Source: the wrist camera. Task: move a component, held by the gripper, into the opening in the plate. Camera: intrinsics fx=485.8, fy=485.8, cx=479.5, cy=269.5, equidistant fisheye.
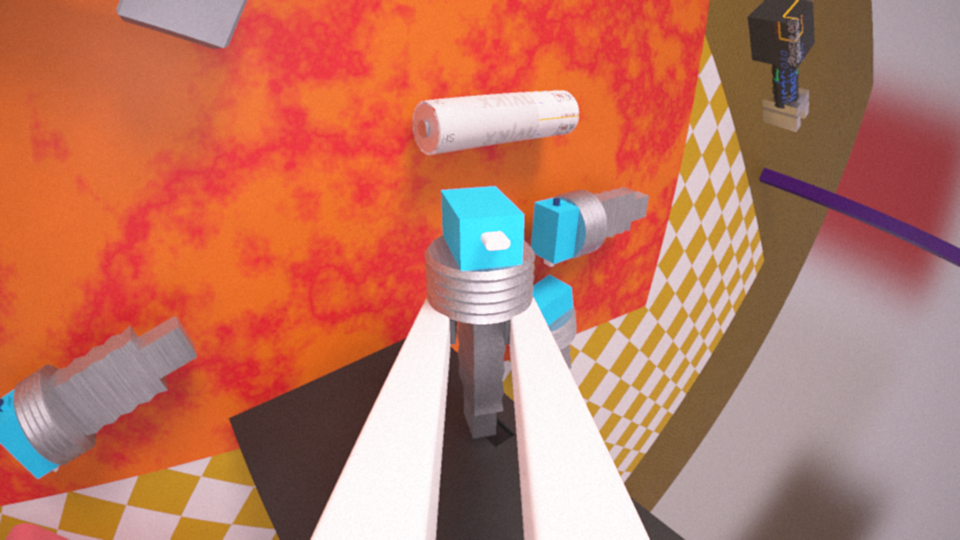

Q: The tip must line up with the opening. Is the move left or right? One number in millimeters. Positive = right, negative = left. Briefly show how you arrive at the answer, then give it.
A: Tip at [479, 424], opening at [492, 428]
Gap along the axis ≈ 0.8 mm
Pushed straight in, it lands at [479, 426]
Its miss has a component of 12.6 px left
Scale that way ≈ 3.17 px/mm
Offset = 12.6 / 3.17 = 4.0 mm
So: 4.0
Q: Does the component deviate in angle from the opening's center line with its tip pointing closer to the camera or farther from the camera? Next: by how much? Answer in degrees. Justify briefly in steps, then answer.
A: If it were straight, the component would be seen about 41° from end-on
It's seen about 46° from end-on
Its back end leans 46 - 41 = 5° farther from the camera, so its tip points closer to the camera
So: Closer, 5 degrees
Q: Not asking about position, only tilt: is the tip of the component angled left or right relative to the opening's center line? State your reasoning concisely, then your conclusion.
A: Tip at [479, 424]
50 mm back along its center line: [479, 284]
If it were straight, that would be at [470, 293]
The difference has a component of 9.0 px right
At about 3.91 px/mm, that's 9.0 / 3.91 = 2.3 mm
Its back end leans asin(2.3 / 50) = 3° that way, so its tip points left
So: Left
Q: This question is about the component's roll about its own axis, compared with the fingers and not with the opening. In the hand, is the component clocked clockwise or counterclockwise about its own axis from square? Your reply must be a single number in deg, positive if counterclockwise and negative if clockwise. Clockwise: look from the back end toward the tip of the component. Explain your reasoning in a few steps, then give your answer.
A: Across its tip, its midline runs from [469, 426] to [490, 422]
Square in the fingers, that would run from [468, 424] to [490, 424]
So it's rolled about 14° counterclockwise
So: 14
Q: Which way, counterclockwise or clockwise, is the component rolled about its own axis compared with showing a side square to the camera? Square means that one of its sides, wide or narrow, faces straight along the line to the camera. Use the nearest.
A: Counterclockwise
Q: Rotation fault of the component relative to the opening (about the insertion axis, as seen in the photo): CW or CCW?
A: CW
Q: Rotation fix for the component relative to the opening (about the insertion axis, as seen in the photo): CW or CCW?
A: CCW
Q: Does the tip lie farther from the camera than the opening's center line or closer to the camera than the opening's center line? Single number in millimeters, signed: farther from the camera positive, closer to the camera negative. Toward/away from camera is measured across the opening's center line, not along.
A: 1.2
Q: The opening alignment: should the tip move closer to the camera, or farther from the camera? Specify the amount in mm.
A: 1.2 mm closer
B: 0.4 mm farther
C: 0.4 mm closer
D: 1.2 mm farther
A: A
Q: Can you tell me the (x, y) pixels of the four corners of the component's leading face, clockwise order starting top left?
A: [464, 414], [485, 411], [495, 434], [473, 438]
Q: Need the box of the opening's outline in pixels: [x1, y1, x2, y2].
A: [471, 411, 514, 446]
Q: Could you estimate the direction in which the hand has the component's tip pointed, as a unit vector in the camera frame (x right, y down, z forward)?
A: [0.00, 0.90, 0.44]
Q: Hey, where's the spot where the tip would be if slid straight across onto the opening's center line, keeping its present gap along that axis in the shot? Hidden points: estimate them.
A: [492, 426]
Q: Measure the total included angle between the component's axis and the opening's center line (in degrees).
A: 6 degrees
